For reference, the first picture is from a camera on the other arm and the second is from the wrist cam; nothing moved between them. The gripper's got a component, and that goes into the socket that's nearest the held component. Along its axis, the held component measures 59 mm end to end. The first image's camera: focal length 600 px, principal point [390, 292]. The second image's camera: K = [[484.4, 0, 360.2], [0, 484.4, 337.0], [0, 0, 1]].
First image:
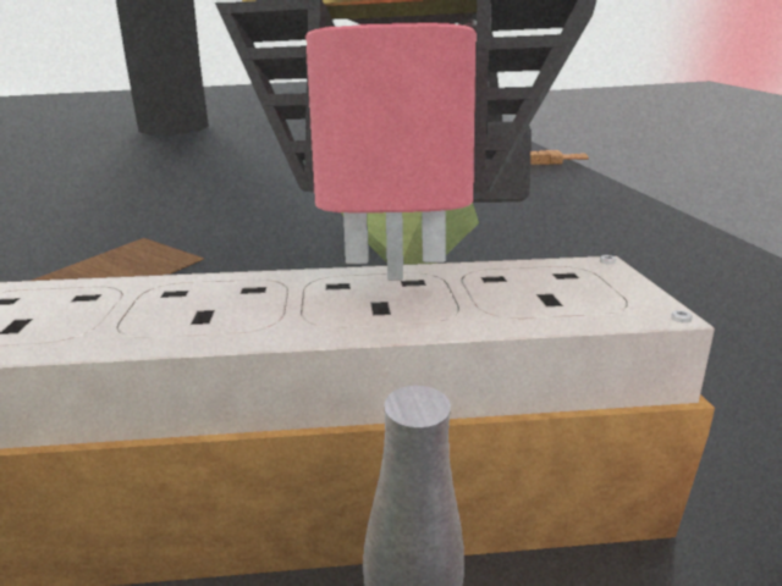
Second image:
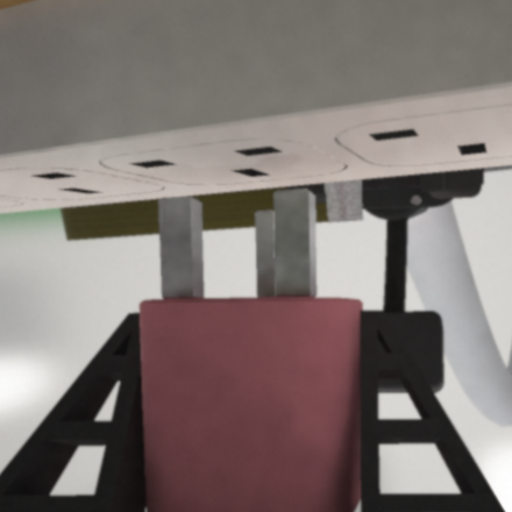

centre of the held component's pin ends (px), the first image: [395, 270]
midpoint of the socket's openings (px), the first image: [378, 297]
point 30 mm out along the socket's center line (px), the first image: [376, 190]
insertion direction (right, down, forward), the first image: [0.01, 0.92, 0.38]
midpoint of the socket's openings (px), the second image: [232, 166]
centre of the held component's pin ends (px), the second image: [257, 206]
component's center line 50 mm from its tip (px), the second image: [262, 454]
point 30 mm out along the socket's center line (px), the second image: [244, 316]
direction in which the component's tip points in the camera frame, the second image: [-0.01, -1.00, -0.05]
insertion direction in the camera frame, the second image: [-0.04, -0.99, -0.16]
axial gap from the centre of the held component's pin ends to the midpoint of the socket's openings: 0.79 cm
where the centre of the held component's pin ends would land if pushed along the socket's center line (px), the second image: [254, 164]
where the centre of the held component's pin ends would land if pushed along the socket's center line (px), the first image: [395, 296]

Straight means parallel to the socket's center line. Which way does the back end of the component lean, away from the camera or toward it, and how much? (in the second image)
Toward the camera, 5 degrees.

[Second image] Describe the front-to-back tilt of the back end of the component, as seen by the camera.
Leaning toward the camera

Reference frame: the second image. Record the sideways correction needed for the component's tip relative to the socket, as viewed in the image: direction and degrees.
Left, 3°

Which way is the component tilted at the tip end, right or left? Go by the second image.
Right

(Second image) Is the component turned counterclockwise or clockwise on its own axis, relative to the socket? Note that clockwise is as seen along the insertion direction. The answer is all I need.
clockwise

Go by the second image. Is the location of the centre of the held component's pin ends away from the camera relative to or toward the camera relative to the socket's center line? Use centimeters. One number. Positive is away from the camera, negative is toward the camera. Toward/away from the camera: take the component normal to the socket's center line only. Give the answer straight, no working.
-0.23

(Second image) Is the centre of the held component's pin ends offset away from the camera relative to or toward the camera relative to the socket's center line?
toward

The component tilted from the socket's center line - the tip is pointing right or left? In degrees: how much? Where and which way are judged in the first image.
right, 1°
